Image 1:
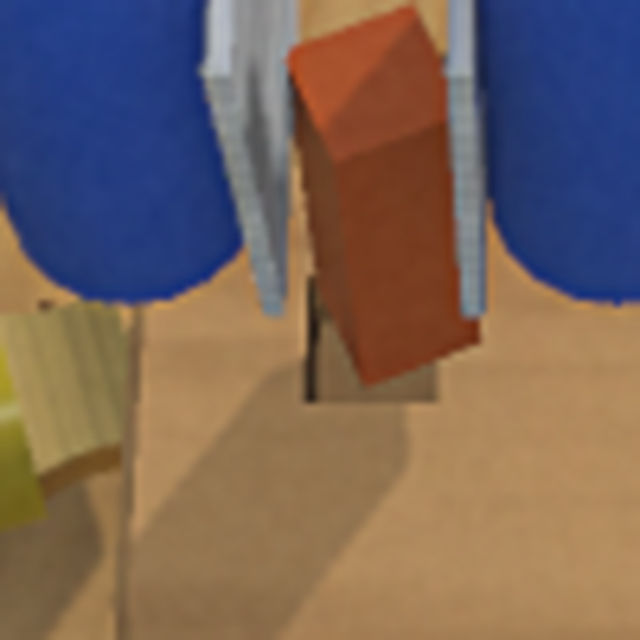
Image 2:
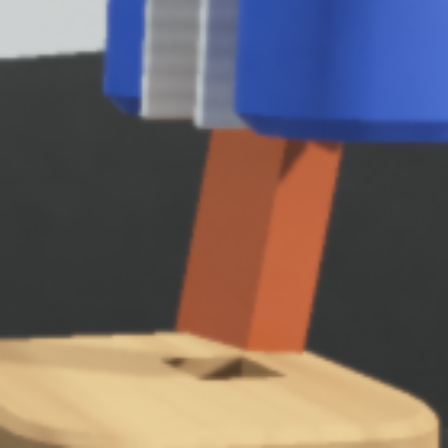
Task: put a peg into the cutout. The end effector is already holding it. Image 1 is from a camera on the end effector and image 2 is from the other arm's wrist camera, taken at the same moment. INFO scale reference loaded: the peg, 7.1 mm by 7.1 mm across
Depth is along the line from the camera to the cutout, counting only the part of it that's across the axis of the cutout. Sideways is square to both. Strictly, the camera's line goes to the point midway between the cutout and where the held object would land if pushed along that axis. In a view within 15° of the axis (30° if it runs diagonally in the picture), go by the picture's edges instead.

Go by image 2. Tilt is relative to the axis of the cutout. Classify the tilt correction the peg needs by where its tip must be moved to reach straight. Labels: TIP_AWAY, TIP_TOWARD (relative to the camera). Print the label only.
TIP_AWAY

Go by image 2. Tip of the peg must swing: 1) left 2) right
2

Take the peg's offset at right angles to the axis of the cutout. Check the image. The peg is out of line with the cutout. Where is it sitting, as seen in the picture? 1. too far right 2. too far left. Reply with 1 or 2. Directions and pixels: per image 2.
1

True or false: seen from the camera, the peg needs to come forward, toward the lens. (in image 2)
False

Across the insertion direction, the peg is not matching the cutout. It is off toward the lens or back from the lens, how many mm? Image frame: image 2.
Toward the lens, 1 mm.

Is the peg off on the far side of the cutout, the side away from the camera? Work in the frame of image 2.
No
